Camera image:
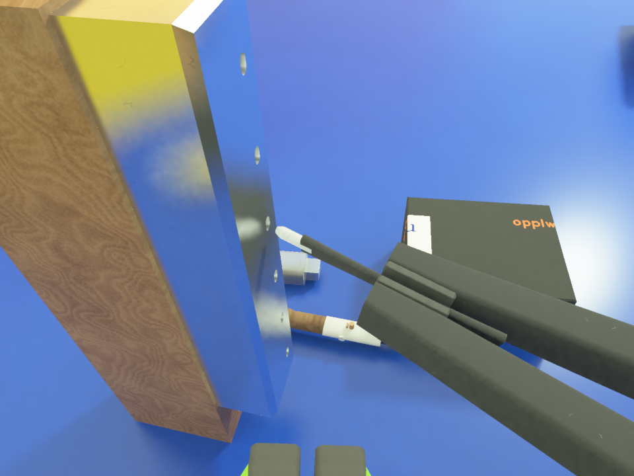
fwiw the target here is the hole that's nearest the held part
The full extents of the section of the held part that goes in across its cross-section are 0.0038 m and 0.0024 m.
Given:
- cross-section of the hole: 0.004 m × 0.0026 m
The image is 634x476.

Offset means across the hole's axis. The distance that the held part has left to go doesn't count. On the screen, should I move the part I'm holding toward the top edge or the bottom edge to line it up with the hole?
top
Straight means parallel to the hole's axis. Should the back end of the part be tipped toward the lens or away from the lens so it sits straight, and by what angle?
Away from the lens, 3°
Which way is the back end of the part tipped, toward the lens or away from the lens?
Toward the lens
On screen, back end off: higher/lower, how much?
Lower, 17°
